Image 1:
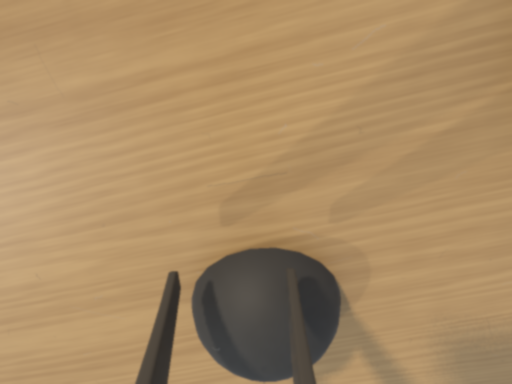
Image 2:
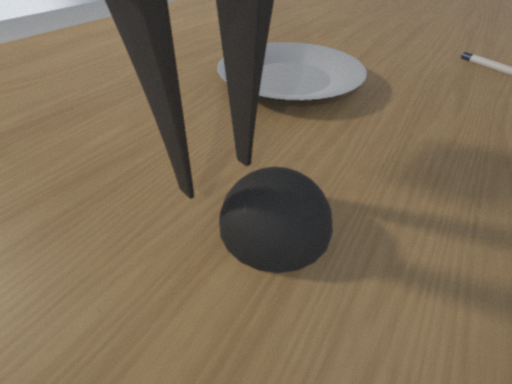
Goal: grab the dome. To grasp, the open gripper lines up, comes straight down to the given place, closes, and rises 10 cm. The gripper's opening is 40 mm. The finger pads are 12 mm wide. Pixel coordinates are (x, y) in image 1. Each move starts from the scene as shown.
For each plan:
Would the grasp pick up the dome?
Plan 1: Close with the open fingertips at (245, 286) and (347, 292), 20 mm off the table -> No.
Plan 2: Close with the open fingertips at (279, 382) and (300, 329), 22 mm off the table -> No.
